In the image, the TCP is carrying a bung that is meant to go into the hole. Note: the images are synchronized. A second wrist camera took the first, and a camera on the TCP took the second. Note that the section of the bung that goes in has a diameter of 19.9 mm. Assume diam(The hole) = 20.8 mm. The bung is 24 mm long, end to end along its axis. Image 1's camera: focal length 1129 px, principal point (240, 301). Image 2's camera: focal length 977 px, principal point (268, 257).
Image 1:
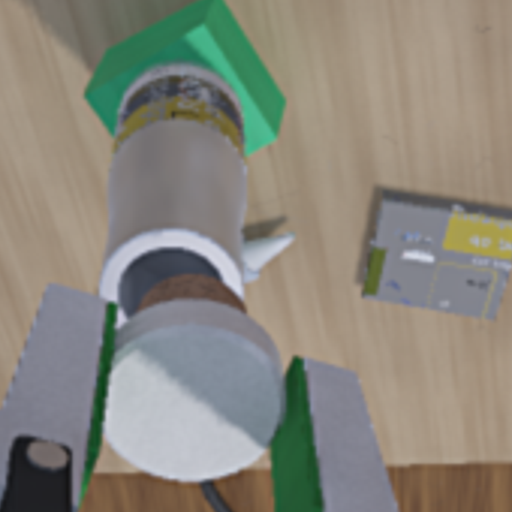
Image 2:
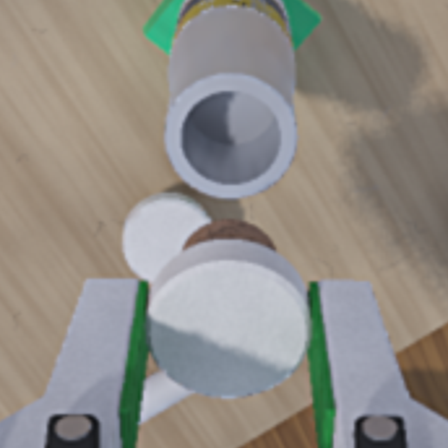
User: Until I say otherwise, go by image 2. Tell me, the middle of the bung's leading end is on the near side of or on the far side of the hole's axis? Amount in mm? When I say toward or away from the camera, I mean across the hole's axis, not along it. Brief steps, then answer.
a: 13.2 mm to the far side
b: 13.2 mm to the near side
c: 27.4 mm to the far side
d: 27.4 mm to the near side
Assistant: Image 2: leading end at (229, 262), hole at (230, 139)
Image 1: leading end at (192, 323), hole at (171, 294)
Let g be the gap along the axis, d the offset away from image 2's camera, and s the offset to the right in image 2
s ≈ 0.1 mm
In image 2 it looks 22.9 mm out along the axis: 0.37 g + 0.93 d = 22.9
In image 1 it looks 4.6 mm out along the axis: 0.53 g - 0.81 d - 0.24 s = 4.6
Solving: g = 28.8 mm, d = 13.2 mm
Answer: a

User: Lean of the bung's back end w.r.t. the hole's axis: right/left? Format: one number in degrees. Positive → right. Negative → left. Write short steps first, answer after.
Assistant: Leading end at (229, 262)
20 mm back along its center line: (228, 322)
If it were straight, that would be at (228, 319)
The difference has a component of 0.6 px right
At about 5.93 px/mm, that's 0.6 / 5.93 = 0.1 mm
Its back end leans asin(0.1 / 20) = 0° that way
Answer: 0

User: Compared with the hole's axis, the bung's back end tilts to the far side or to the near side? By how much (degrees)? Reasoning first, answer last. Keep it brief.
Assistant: Leading end at (229, 262)
20 mm back along its center line: (228, 322)
If it were straight, that would be at (228, 319)
The difference has a component of 3.3 px to the far side
At about 5.02 px/mm, that's 3.3 / 5.02 = 0.7 mm
Its back end leans asin(0.7 / 20) = 2° that way, so its leading end points to the near side
Answer: 2° to the far side
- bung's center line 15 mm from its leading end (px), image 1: (191, 375)
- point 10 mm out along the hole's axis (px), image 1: (170, 322)
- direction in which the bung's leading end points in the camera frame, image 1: [-0.03, -0.51, 0.86]
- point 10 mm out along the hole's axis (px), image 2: (230, 157)
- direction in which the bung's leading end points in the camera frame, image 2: [-0.03, -0.51, 0.86]
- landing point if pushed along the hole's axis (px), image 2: (230, 196)
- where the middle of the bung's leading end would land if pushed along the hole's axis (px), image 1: (194, 237)

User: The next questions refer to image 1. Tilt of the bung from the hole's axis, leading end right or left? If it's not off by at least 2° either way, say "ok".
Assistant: ok

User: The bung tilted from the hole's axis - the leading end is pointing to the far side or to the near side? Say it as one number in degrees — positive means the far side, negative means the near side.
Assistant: 2
